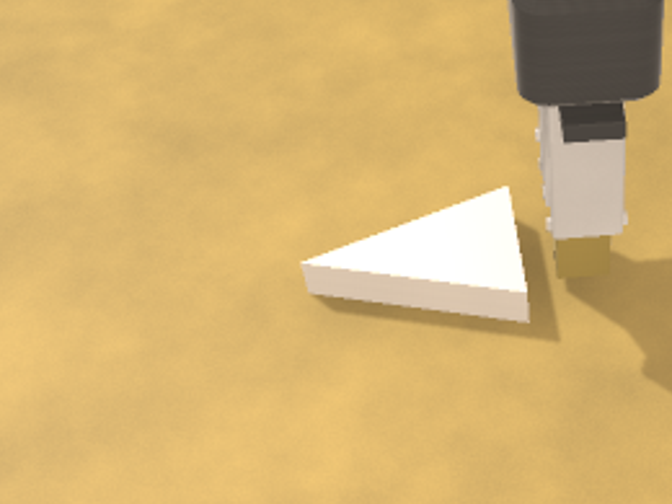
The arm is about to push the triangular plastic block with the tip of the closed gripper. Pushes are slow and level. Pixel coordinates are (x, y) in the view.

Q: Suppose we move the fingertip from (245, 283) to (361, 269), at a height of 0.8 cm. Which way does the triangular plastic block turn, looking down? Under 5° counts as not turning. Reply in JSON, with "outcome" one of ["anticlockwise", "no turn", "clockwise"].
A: {"outcome": "no turn"}
